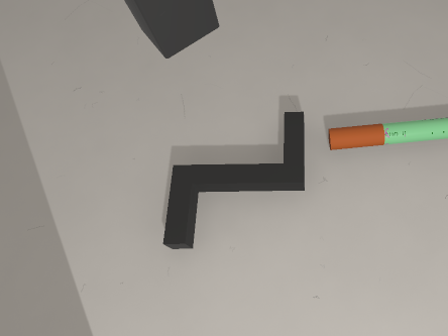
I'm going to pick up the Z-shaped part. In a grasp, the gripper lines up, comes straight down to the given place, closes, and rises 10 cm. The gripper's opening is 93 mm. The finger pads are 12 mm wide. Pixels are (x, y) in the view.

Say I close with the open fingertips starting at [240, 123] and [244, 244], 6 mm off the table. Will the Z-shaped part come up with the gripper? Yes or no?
Yes
